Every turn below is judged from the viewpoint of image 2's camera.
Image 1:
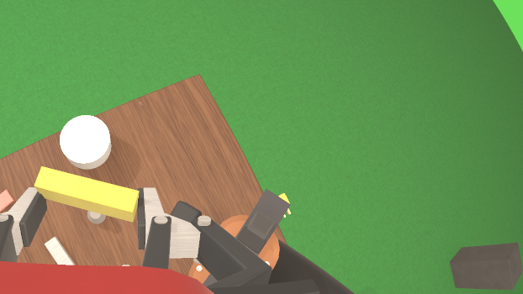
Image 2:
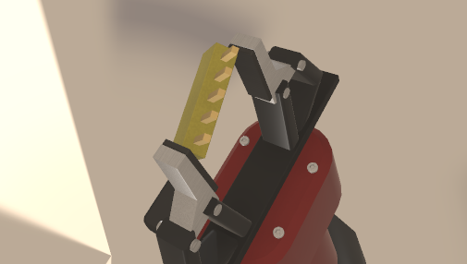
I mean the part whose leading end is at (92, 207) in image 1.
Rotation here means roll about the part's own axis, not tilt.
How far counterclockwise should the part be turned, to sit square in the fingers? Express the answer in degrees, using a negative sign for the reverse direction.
-15
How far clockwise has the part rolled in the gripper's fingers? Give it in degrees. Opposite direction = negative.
-15
